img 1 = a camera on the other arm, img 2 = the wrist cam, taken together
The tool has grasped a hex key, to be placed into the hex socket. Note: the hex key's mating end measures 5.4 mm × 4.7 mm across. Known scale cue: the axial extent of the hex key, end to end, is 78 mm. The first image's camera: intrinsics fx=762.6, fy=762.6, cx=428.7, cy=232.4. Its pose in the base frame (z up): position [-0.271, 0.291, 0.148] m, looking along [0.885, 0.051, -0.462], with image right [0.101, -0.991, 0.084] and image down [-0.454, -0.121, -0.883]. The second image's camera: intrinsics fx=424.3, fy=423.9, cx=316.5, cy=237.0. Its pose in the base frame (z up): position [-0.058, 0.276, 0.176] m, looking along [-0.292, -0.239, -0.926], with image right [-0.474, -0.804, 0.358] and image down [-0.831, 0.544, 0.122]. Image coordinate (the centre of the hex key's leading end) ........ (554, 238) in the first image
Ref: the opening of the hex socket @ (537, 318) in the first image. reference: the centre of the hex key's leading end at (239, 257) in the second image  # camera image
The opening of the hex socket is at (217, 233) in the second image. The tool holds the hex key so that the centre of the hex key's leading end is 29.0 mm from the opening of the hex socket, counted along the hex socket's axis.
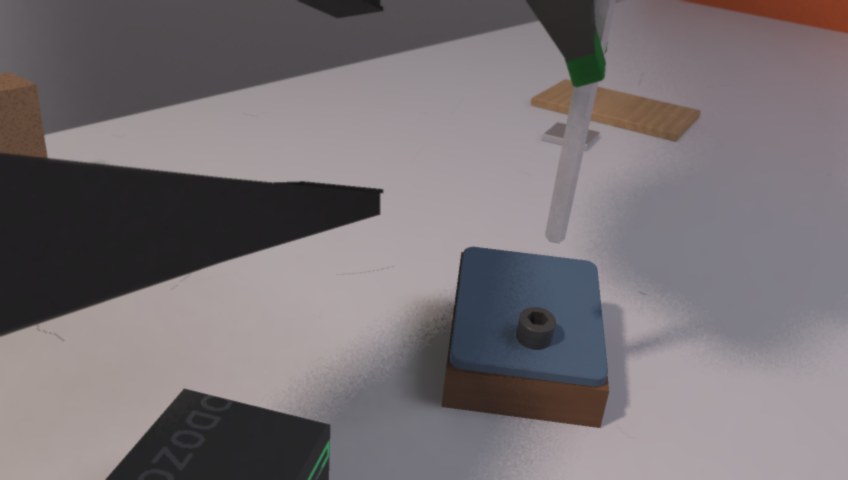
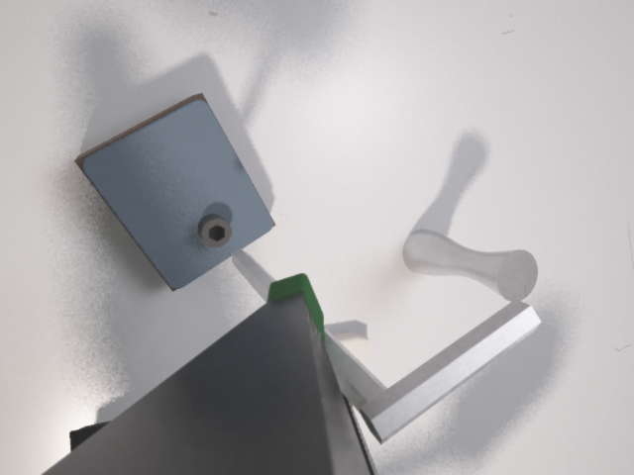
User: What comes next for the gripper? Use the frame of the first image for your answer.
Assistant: Roll the hex key 6° counterclockwise, as seen from its rear end. Then push it straight in.
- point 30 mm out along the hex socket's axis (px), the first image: (555, 235)
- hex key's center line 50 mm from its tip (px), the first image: (590, 61)
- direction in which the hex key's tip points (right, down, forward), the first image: [-0.07, 0.81, 0.58]
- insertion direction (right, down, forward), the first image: [-0.07, 0.80, 0.60]
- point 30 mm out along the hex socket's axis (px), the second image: (240, 258)
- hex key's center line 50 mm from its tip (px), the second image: (310, 333)
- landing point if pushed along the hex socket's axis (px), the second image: (217, 233)
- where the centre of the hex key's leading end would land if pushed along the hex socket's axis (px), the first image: (538, 318)
